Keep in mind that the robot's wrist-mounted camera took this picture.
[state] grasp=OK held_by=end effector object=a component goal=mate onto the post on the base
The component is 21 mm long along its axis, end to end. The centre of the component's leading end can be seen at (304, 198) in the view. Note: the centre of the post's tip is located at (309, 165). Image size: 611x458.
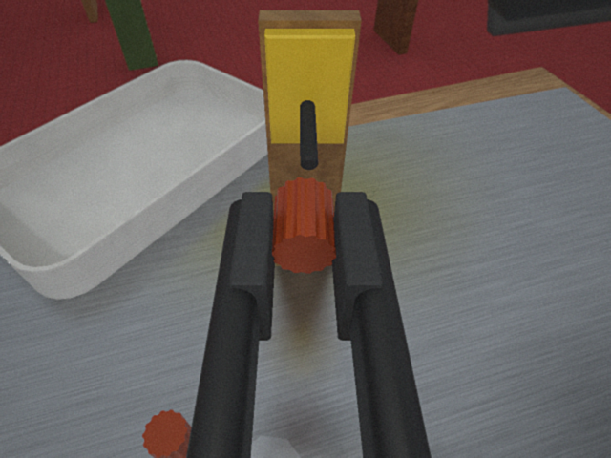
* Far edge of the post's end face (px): (309, 169)
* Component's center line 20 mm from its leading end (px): (303, 252)
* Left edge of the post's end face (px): (302, 165)
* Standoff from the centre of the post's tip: 10.6 mm
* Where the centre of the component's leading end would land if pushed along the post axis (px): (303, 174)
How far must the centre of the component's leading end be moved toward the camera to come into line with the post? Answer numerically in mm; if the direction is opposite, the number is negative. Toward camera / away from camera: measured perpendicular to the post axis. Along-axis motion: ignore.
+3.9
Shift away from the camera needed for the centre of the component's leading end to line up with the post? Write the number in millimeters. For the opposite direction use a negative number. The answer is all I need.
-3.9
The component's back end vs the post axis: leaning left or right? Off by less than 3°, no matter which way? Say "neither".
neither
